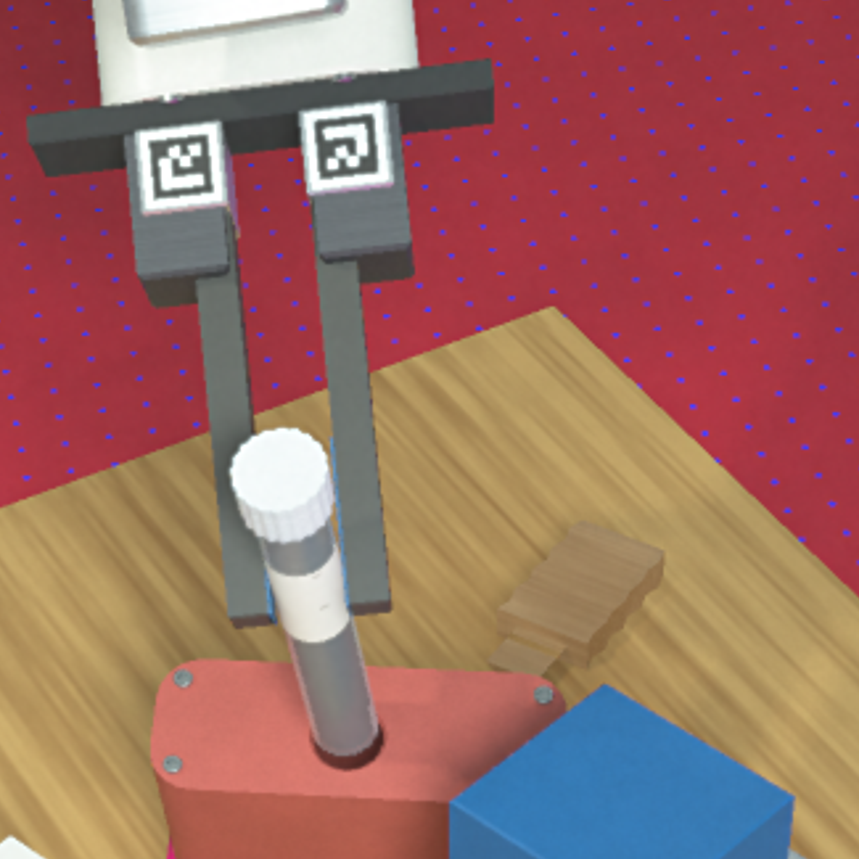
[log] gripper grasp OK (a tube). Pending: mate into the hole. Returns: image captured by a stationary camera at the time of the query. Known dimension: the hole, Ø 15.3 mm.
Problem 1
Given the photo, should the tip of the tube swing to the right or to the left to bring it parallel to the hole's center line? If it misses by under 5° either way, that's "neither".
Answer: neither

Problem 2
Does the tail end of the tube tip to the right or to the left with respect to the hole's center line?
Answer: left

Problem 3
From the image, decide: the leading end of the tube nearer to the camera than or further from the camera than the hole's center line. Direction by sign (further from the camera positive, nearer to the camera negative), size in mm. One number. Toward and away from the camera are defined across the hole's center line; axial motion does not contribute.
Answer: 1.7

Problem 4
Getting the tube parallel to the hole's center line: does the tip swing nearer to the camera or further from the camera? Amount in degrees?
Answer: nearer, 0.9°

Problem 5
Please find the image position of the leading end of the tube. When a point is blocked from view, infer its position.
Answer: (345, 728)

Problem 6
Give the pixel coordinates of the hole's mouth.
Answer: (348, 736)

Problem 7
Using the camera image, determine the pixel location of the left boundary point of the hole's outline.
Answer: (313, 741)

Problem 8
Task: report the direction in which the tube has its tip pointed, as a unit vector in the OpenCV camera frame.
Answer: [0.15, 0.39, 0.91]

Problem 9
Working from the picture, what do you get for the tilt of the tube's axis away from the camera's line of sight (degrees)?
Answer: 28.2°

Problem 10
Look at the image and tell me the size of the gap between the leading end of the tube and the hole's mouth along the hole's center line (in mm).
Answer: 1.0 mm

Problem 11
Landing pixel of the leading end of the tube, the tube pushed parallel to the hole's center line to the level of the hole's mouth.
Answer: (346, 730)

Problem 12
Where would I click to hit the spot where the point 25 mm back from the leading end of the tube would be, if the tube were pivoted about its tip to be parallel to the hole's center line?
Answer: (338, 670)
